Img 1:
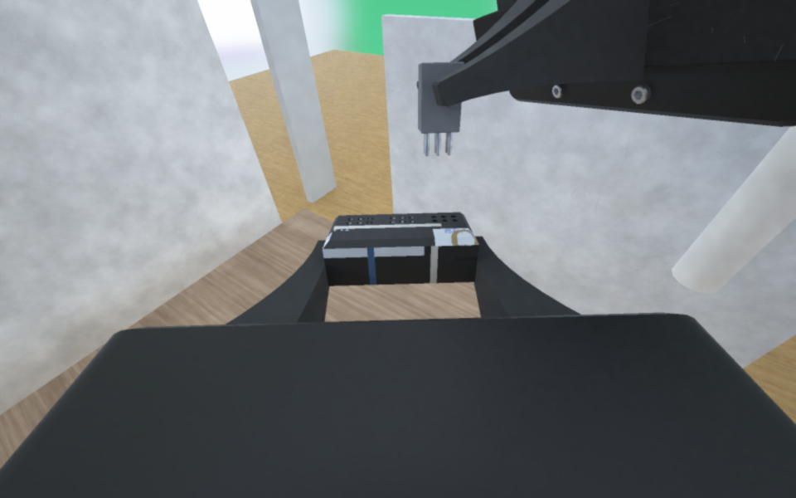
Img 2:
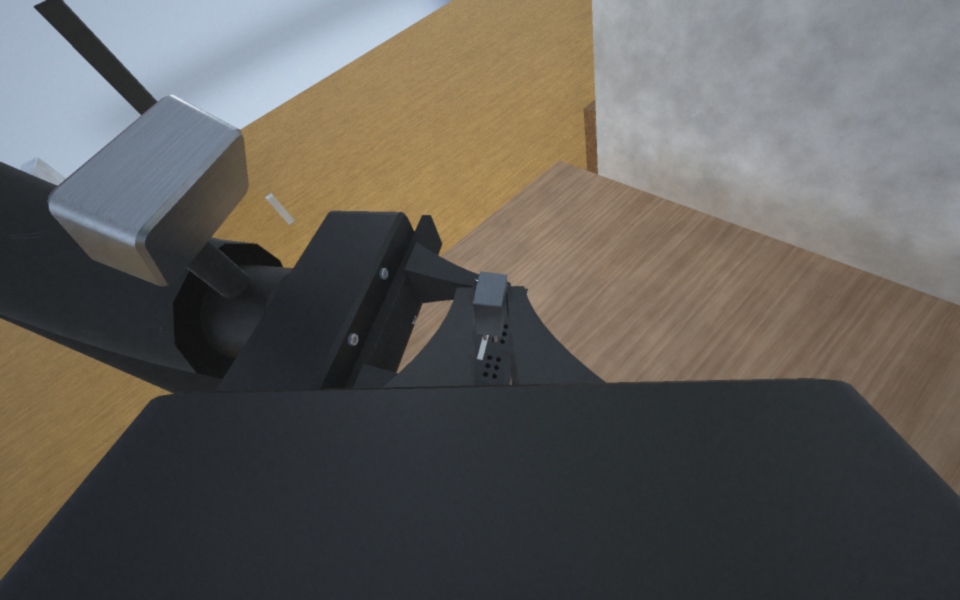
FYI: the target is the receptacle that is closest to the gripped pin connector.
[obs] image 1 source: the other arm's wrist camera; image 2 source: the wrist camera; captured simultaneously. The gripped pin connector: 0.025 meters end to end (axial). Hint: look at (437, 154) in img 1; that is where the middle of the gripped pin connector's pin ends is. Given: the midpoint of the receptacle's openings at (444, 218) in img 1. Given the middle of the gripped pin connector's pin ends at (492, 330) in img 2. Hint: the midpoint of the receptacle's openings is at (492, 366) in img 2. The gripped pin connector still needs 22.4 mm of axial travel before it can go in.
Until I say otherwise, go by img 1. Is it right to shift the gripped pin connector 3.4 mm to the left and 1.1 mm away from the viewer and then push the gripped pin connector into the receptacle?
Not yet. That move goes the wrong way. Twist the gripped pin connector 3.0 degrees clockwise, as seen from its back end. Shift the gripped pin connector 3.4 mm to the right and 1.1 mm away from the viewer. Then push it straight in.
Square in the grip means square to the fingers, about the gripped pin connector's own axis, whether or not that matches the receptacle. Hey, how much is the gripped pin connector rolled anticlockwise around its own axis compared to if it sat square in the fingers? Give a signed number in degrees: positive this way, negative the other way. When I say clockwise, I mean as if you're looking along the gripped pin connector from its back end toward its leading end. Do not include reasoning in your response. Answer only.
-11.0
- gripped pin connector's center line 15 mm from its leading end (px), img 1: (439, 101)
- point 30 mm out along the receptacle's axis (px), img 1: (449, 128)
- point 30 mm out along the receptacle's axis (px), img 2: (491, 328)
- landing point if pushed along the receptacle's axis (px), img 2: (492, 358)
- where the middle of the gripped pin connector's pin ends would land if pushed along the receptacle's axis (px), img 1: (434, 219)
